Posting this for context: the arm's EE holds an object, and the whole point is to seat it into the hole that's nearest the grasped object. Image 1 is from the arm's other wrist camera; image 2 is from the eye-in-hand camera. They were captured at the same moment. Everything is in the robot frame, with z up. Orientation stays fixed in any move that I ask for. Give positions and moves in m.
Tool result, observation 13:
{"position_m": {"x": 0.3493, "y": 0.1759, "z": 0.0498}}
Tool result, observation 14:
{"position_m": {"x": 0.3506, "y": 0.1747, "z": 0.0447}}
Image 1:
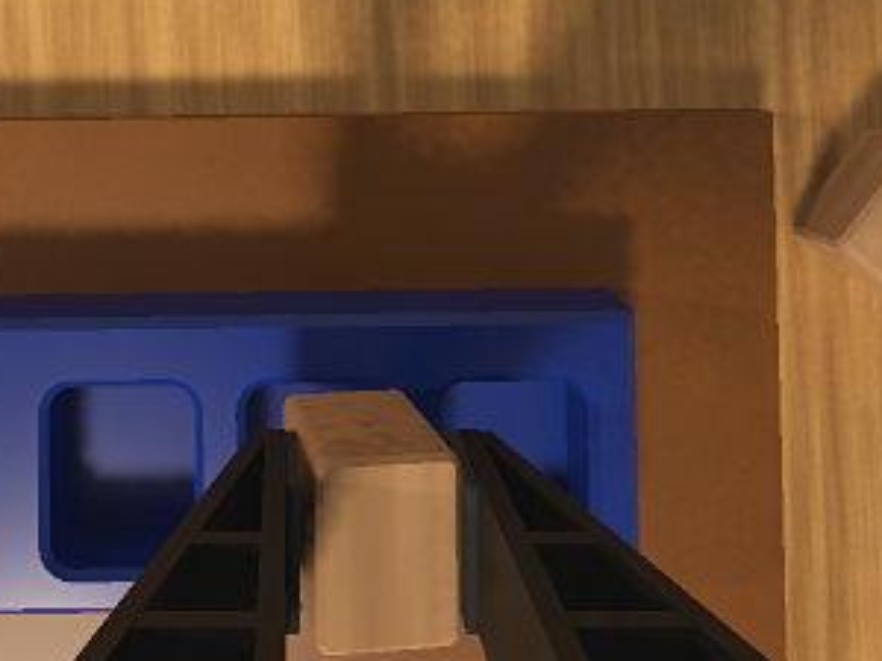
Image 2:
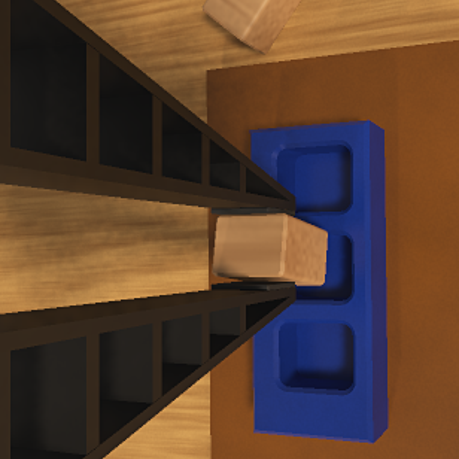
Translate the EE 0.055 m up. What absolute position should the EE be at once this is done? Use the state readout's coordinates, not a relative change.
{"x": 0.3506, "y": 0.1747, "z": 0.0997}
